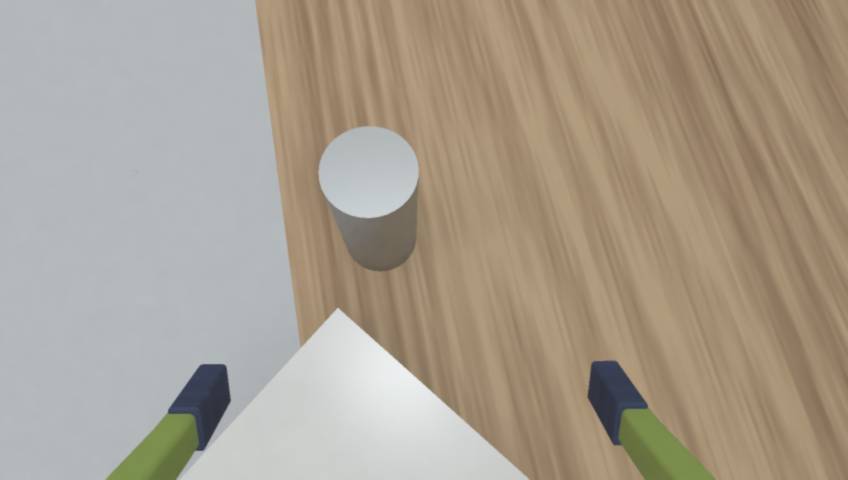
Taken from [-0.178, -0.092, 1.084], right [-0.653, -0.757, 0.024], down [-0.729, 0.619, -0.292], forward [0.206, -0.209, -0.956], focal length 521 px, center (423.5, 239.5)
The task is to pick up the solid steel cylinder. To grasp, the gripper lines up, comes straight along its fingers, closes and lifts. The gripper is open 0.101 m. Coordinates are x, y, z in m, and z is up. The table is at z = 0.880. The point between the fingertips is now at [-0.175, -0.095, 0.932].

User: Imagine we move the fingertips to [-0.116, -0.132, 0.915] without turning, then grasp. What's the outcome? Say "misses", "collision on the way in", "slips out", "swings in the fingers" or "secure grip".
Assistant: secure grip

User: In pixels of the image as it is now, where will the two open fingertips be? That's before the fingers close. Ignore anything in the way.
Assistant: [236, 180] and [525, 180]
